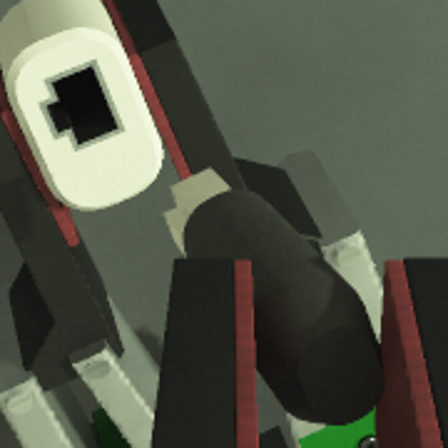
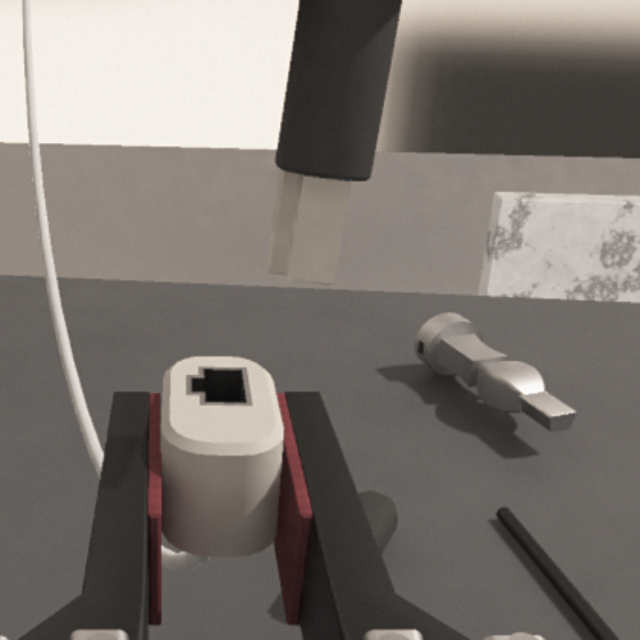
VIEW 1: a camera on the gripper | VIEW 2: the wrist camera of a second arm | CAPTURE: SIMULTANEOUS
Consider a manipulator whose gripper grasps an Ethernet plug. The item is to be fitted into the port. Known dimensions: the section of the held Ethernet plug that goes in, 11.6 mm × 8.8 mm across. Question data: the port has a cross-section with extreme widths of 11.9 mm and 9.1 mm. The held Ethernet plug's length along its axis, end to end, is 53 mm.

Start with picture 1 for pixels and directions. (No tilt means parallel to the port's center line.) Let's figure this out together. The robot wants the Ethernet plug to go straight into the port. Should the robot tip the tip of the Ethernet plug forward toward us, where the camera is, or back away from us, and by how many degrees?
Forward toward us, 8.0 degrees.
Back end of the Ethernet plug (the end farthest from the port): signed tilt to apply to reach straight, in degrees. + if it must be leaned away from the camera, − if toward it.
8.0°
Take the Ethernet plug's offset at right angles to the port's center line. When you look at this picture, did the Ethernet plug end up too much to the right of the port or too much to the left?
right
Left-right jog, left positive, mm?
10.6 mm
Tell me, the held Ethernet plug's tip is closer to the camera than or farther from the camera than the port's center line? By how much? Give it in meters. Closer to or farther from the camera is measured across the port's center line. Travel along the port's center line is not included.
0.0106 m farther
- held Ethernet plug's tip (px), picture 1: [203, 211]
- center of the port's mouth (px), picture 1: [85, 105]
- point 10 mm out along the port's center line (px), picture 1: [94, 133]
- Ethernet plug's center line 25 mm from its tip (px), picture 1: [258, 277]
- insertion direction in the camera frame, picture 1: [-0.22, -0.38, 0.90]
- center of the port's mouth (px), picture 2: [224, 385]
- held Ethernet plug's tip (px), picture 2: [303, 274]
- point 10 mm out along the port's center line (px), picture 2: [226, 332]
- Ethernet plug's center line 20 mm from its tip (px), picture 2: [326, 138]
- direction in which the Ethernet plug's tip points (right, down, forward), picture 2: [-0.12, 0.97, 0.23]
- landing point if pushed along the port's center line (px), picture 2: [293, 419]
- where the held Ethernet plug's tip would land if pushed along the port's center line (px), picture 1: [169, 136]
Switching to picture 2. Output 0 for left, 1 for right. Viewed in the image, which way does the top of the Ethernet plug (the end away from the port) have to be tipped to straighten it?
0
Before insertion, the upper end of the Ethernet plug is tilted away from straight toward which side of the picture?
Right
